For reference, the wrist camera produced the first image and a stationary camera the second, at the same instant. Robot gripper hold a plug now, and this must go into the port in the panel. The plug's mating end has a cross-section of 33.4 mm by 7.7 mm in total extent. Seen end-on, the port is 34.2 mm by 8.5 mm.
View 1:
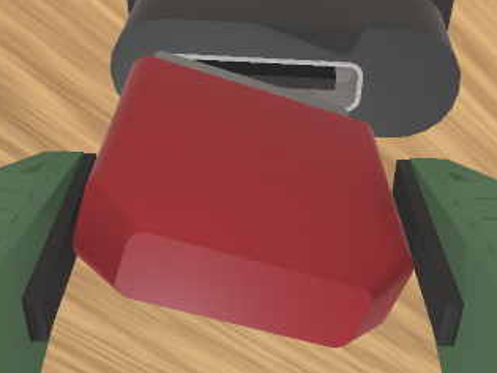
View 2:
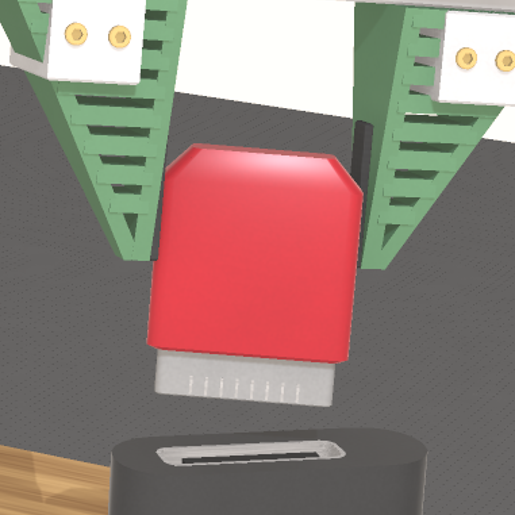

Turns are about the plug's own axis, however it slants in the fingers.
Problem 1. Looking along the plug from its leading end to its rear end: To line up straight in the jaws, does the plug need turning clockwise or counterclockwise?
Clockwise
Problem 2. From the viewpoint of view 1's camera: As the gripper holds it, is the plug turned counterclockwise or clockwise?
Clockwise
